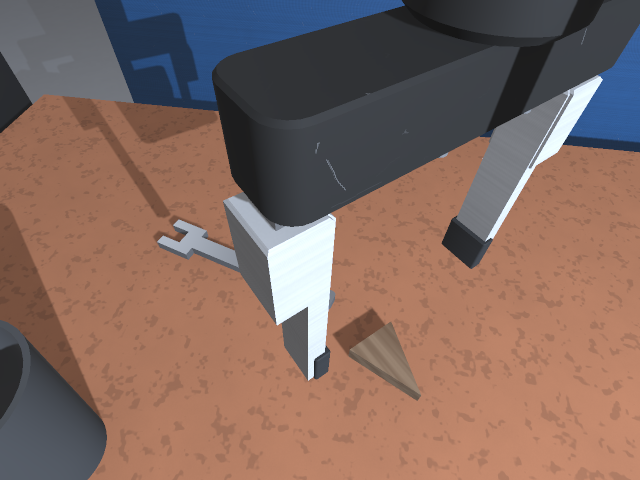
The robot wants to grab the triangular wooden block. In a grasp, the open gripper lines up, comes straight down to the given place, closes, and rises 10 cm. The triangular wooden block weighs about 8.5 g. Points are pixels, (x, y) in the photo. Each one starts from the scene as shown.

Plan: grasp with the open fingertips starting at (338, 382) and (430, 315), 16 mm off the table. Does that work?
No

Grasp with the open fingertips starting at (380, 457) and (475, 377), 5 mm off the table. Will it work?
No.

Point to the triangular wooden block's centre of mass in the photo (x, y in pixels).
(385, 357)

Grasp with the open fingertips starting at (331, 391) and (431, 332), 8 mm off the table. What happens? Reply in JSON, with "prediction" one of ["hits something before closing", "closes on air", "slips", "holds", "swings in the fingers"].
{"prediction": "holds"}

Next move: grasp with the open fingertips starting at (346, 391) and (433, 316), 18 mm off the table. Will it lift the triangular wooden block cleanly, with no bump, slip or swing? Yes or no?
No

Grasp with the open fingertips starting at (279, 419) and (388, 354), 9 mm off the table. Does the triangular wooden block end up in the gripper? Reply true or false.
false

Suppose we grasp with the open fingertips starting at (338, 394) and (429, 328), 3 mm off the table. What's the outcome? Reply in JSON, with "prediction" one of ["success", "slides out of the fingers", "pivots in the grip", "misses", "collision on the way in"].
{"prediction": "success"}

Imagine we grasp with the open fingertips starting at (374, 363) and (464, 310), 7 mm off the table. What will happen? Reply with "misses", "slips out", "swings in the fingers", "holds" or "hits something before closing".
hits something before closing

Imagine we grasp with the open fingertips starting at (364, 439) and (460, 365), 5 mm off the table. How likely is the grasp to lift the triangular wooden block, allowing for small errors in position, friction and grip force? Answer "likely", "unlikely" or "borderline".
likely
